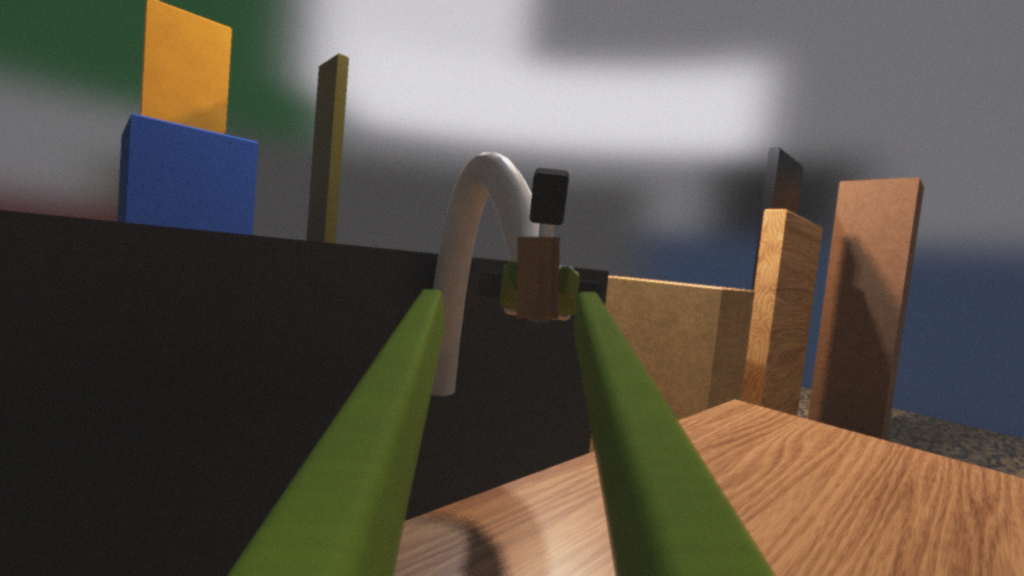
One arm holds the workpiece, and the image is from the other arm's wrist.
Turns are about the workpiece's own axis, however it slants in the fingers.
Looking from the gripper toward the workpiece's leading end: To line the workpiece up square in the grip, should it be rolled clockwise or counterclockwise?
Counterclockwise
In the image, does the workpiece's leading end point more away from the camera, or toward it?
Toward
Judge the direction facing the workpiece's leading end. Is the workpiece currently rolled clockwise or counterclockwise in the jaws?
Counterclockwise
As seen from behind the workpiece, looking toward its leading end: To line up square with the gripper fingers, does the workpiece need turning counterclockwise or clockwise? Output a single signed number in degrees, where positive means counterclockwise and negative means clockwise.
5
